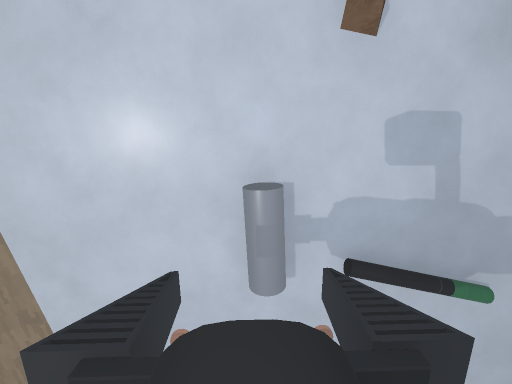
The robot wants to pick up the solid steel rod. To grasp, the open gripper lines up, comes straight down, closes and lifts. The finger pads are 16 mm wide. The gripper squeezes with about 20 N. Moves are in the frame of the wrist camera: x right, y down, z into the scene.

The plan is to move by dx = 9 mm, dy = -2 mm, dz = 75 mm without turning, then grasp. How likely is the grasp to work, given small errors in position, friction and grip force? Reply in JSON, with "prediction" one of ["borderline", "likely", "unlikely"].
{"prediction": "unlikely"}

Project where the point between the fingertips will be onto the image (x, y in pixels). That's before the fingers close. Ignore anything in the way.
[265, 244]

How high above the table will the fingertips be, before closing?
31 mm

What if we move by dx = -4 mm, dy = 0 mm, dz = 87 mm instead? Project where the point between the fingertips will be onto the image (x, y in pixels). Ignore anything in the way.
[248, 243]

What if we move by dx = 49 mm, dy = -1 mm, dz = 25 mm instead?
[337, 265]
